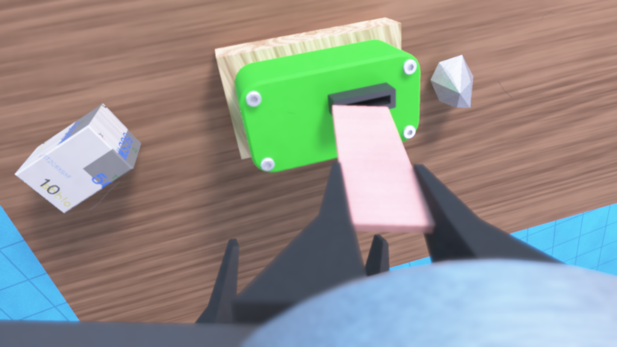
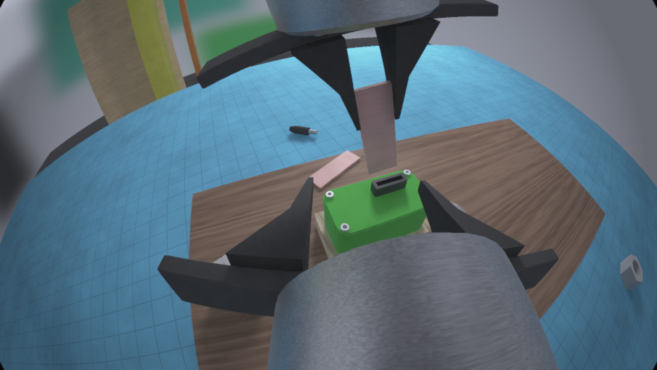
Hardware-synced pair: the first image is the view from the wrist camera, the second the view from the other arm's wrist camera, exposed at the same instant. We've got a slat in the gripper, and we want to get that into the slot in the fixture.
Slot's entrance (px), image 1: [365, 104]
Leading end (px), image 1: [359, 109]
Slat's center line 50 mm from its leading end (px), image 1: [382, 199]
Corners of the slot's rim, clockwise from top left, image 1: [339, 105], [390, 94], [390, 103], [340, 114]
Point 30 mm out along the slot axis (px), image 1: [400, 137]
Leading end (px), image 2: [382, 168]
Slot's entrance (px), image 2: [389, 180]
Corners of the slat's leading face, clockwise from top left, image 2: [367, 171], [395, 163], [396, 166], [368, 174]
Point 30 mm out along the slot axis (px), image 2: [397, 143]
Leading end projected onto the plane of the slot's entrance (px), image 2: [380, 179]
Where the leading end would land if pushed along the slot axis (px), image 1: [350, 100]

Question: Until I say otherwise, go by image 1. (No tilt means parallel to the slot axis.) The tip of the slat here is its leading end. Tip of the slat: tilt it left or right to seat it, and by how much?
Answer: Left by 13°

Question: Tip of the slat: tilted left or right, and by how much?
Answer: Right by 13°

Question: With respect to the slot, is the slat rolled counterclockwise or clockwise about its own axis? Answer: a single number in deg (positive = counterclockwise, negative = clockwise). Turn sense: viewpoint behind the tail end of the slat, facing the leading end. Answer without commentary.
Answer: -9

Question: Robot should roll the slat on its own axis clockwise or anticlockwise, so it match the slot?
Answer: anticlockwise

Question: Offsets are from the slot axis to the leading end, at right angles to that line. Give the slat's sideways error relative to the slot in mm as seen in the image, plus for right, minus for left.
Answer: -6.0 mm

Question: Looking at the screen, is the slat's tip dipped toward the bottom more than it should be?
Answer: No

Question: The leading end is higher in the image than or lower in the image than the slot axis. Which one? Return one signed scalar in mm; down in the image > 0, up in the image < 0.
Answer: -2.1

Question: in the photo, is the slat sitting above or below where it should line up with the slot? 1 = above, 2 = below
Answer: 1

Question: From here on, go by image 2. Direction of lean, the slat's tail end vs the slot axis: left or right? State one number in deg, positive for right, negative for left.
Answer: -9

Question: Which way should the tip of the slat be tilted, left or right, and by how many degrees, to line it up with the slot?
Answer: Left, 9 degrees
